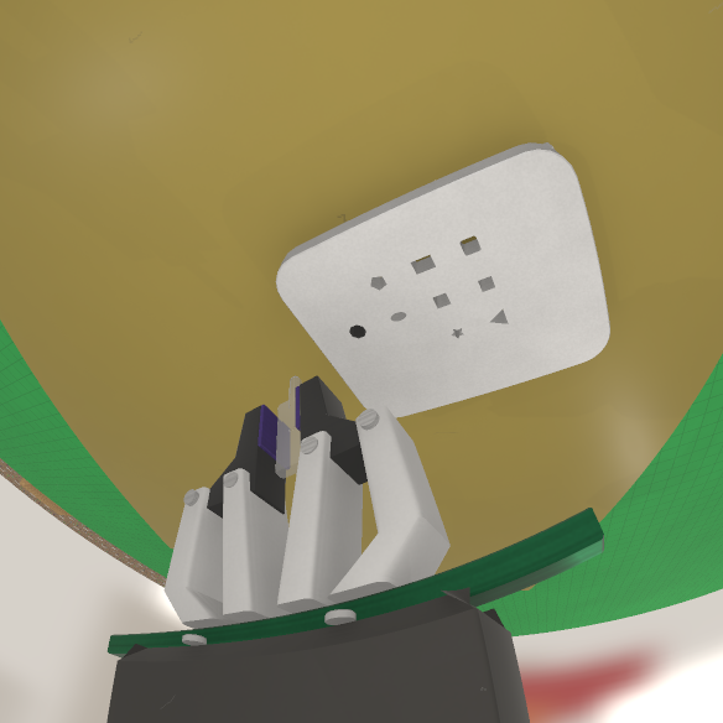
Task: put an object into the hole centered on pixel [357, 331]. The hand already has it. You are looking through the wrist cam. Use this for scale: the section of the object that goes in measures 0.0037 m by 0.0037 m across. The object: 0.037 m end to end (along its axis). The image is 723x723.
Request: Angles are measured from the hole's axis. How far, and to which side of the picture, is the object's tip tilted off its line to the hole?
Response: 11.2° to the left
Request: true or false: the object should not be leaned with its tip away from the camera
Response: true
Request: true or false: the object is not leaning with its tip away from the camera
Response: false
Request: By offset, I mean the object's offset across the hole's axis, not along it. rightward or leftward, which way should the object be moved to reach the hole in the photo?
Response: rightward
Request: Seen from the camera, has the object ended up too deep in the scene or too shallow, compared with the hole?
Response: Too deep
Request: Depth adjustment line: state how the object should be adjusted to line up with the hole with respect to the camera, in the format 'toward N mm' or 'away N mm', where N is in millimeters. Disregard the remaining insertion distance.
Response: toward 23.8 mm
